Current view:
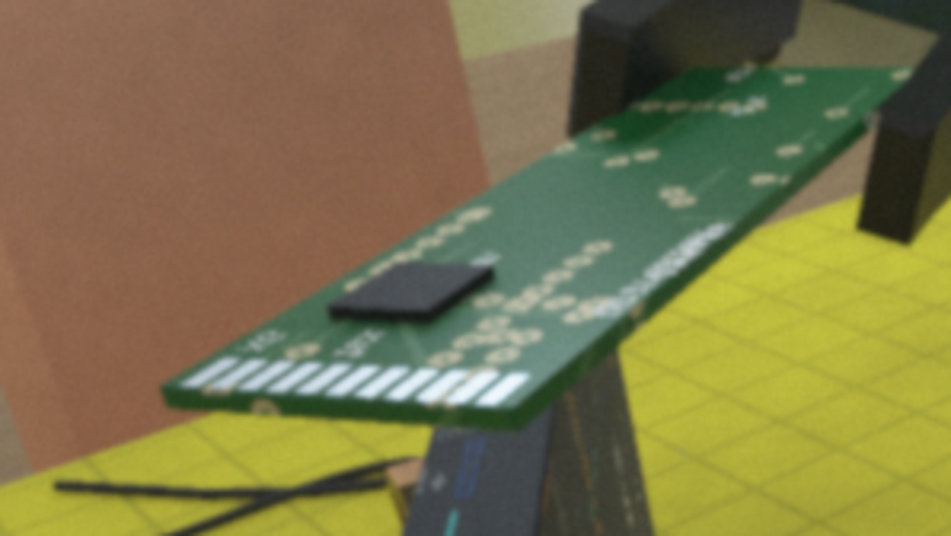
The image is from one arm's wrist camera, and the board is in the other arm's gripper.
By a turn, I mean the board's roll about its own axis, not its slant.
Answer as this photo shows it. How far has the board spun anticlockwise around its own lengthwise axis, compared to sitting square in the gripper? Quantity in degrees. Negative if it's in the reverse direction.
20

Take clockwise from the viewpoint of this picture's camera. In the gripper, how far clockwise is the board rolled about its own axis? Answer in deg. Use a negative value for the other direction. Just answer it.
-20

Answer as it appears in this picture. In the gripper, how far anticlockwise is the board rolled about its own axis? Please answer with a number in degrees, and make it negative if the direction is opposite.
20

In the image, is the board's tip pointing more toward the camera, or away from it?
toward
